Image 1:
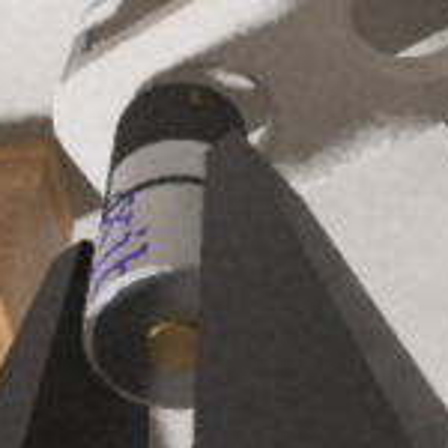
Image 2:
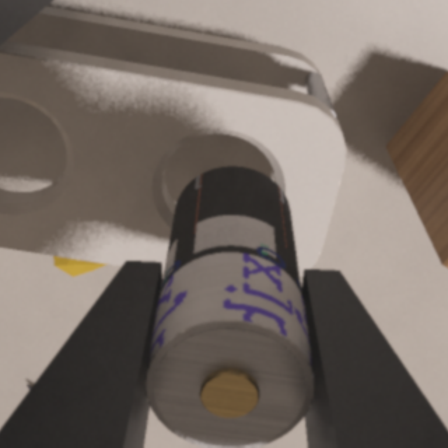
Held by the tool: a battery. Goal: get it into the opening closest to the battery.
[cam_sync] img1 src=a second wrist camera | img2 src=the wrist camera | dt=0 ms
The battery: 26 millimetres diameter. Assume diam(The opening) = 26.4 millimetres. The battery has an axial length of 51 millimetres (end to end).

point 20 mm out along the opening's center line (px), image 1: (209, 189)
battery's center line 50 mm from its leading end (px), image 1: (179, 341)
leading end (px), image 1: (180, 140)

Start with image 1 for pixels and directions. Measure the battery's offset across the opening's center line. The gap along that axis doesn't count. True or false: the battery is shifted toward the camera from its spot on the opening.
True

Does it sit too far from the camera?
No.
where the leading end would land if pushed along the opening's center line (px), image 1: (181, 126)
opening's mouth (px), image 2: (218, 190)
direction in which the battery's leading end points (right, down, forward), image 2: [0.01, -0.37, 0.93]
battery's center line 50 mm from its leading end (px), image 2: (229, 390)
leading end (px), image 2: (232, 217)
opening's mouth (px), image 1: (206, 130)
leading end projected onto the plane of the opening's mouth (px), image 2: (232, 205)
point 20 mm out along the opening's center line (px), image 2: (215, 239)
